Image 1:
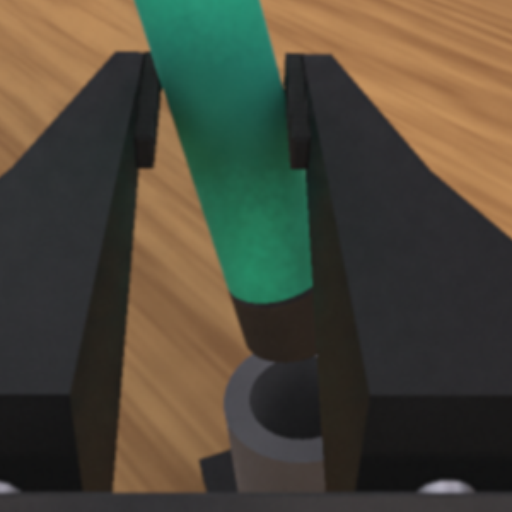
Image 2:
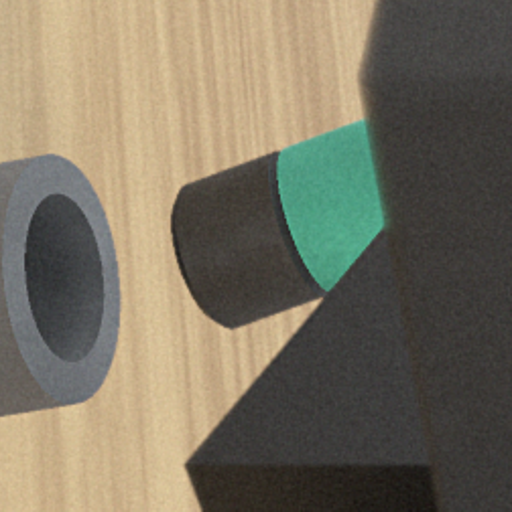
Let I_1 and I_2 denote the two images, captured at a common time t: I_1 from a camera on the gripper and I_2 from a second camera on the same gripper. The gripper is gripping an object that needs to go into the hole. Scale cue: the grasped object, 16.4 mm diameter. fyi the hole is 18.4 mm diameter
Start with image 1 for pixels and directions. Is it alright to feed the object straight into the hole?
Not yet. Swing the object's tail end 8° right and 6° toward the camera, pivoting on its leading end. Shift the object 0.8 mm away from the camera. Then guide it straight in.
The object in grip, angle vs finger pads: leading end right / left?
Right
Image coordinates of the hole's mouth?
x=303, y=395
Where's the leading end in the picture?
x=295, y=331
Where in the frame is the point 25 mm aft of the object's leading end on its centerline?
x=256, y=201
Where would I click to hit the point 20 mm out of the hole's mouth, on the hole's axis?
x=292, y=307
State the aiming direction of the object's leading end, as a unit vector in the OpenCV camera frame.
[0.25, 0.88, 0.41]
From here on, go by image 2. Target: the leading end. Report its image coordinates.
x=203, y=258
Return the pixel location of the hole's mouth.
x=66, y=276
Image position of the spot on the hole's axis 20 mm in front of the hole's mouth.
x=244, y=246
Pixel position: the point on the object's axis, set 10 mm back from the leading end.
x=289, y=227
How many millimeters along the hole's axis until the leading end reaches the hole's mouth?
15.6 mm
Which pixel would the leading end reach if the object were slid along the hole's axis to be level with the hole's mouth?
x=64, y=282
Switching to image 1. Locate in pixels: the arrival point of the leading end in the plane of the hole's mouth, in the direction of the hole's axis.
x=303, y=399
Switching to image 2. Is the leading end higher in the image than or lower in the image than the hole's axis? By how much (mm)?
0.6 mm lower
